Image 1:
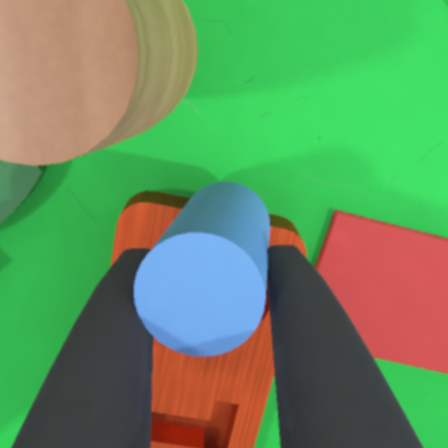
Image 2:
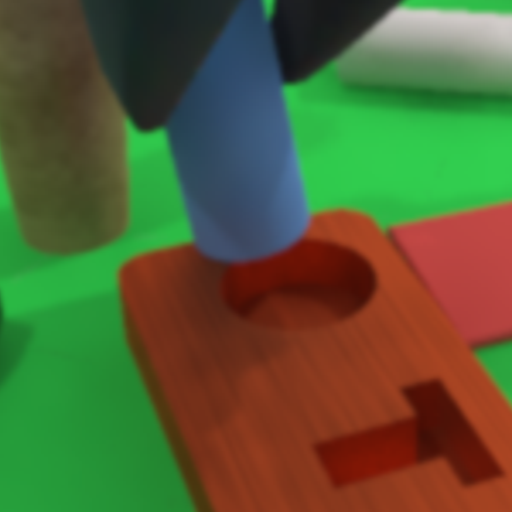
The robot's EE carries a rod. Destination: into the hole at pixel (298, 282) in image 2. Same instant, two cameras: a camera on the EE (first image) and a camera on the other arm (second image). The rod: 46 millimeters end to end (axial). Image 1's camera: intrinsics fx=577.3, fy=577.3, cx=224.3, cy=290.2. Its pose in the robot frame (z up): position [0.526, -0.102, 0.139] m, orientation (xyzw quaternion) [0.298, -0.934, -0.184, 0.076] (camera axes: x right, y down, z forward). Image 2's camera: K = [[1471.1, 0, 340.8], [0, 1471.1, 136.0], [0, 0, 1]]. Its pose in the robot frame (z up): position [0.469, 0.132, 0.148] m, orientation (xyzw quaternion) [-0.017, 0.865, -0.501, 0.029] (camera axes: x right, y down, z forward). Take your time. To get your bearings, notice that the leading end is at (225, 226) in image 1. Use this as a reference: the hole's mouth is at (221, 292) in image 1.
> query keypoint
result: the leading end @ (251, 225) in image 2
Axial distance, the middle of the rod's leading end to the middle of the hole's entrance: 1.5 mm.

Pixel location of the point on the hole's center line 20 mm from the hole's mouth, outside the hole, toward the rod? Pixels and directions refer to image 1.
(224, 329)
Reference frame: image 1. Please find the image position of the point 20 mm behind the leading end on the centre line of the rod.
(216, 249)
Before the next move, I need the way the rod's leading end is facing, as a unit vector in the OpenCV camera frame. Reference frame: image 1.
[0.09, -0.34, 0.94]
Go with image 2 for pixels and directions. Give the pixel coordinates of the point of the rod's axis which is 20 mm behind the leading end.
(227, 124)
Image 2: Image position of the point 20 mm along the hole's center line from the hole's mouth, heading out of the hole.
(292, 175)
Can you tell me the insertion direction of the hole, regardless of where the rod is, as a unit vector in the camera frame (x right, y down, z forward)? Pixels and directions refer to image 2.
[0.03, 0.87, 0.50]
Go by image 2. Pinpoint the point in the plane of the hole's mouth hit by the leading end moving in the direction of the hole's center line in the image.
(251, 232)
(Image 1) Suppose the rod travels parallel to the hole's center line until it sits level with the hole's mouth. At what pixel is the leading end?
(225, 224)
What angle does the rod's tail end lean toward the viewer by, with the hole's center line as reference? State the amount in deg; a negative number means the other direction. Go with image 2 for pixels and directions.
1
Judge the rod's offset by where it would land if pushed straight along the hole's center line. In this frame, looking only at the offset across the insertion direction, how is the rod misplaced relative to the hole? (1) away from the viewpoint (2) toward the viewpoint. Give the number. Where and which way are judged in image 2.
1
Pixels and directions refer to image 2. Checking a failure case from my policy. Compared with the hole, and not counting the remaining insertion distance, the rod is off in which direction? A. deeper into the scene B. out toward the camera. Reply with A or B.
A
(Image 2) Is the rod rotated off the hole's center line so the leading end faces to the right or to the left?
right
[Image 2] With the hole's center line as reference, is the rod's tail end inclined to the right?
no
